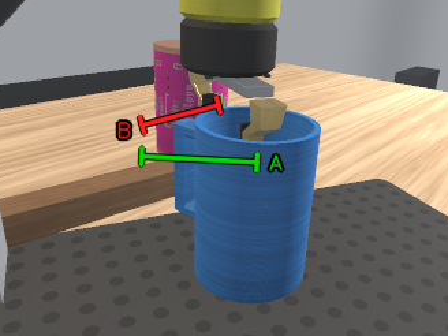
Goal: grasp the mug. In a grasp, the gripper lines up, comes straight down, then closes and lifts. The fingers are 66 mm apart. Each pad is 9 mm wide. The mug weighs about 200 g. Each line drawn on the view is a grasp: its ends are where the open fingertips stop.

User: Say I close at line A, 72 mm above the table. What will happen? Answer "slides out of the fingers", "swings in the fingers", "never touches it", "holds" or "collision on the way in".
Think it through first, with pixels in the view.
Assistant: Open fingertips: [141, 156] and [256, 162]
Way in: clear.
The fingers overlap it by 24 mm from their tips.
Width at the pads: 3 mm
Once gripped, the pads press on it head-on.
Weight: about 200 g
Center of mass: [244, 204], 28 mm horizontally from the middle of where it's gripped
The pads can hold that.
Answer: holds
